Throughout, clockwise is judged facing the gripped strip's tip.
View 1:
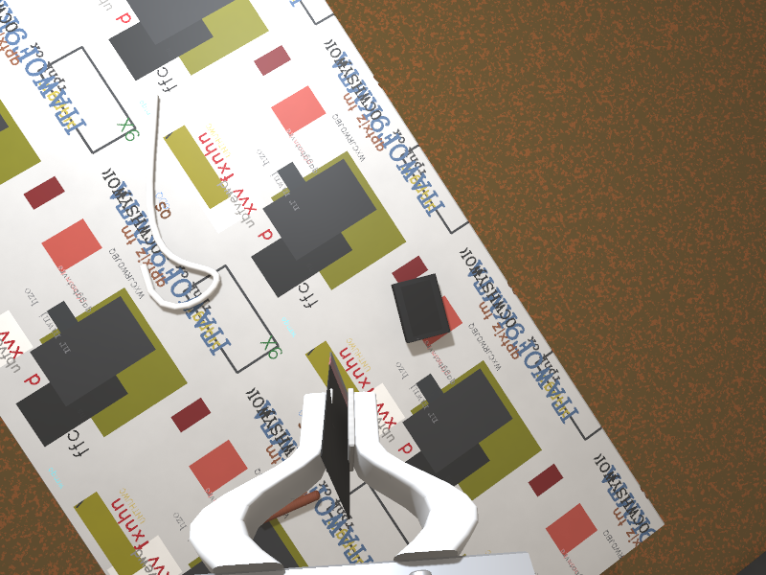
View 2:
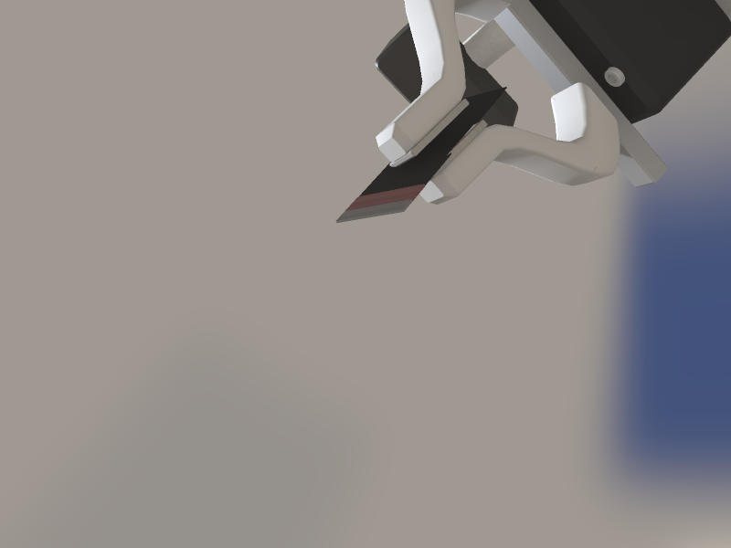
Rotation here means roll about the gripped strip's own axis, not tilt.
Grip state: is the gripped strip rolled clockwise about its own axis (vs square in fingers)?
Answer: Yes
